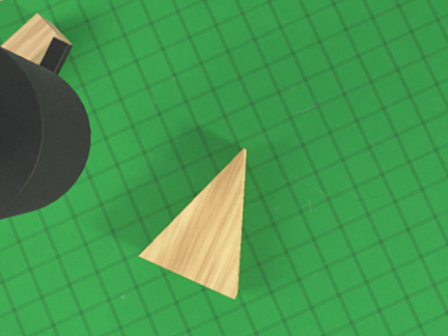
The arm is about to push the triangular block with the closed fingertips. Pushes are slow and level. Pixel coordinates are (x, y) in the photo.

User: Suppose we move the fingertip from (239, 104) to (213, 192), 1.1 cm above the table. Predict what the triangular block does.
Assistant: It slides, and turns clockwise by about 15° (seen from above).
